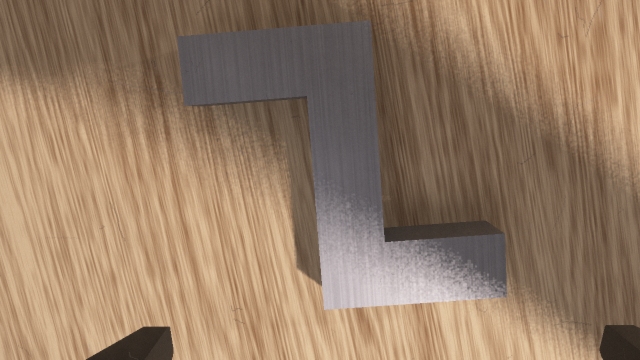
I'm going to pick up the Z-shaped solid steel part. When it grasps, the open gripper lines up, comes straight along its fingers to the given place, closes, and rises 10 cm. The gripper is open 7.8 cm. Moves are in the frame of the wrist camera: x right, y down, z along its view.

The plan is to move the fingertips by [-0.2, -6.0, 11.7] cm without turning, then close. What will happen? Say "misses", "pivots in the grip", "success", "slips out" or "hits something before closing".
misses
